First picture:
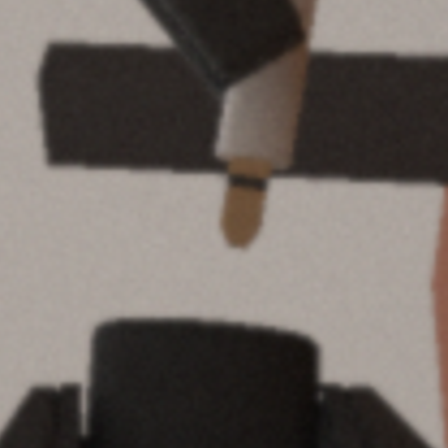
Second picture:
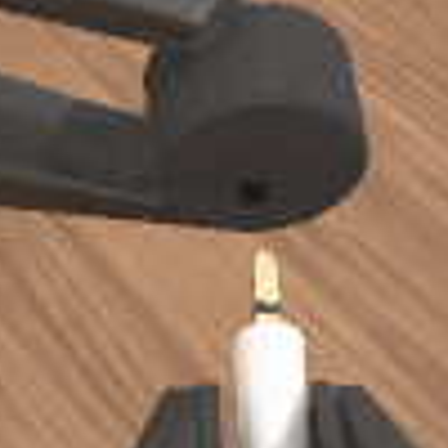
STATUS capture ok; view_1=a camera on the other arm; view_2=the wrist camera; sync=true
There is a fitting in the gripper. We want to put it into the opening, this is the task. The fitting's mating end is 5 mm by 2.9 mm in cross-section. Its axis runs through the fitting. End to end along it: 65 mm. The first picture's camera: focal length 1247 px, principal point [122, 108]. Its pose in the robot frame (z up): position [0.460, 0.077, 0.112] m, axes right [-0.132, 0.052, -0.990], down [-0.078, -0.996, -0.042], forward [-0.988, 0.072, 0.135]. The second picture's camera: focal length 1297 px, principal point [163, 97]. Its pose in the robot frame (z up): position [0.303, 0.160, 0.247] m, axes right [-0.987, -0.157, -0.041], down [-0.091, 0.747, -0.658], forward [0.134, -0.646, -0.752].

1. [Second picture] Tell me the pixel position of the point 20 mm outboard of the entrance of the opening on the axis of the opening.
[272, 334]
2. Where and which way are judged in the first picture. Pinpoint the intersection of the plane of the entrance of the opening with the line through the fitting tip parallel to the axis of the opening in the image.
[232, 334]
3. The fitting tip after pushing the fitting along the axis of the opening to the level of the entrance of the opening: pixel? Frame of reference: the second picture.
[254, 187]
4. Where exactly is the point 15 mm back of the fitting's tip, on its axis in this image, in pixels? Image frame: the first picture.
[258, 125]
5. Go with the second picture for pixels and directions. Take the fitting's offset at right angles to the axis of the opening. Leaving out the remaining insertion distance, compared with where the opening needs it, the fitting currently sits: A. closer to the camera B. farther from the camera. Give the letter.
A
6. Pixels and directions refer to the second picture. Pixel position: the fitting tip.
[263, 256]
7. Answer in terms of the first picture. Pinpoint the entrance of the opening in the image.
[245, 334]
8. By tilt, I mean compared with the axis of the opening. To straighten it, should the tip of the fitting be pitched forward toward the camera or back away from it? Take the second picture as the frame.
The tip should be pitched back away from the camera.
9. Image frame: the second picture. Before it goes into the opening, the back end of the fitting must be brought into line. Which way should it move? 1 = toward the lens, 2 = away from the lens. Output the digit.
1
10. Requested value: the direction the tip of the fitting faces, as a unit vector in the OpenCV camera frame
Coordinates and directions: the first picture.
[-0.19, 0.96, -0.21]
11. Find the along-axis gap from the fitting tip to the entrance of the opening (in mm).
10.2
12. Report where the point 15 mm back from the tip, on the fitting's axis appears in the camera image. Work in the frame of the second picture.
[270, 375]
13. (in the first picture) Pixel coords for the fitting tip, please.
[237, 247]
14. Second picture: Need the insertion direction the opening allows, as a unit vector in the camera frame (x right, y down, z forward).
[-0.06, -0.75, 0.66]
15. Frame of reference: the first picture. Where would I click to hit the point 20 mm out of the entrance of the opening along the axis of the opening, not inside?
[254, 167]
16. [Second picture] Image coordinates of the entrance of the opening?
[253, 195]
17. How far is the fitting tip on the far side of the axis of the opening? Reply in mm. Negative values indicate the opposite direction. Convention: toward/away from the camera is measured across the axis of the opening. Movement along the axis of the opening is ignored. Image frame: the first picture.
0.1
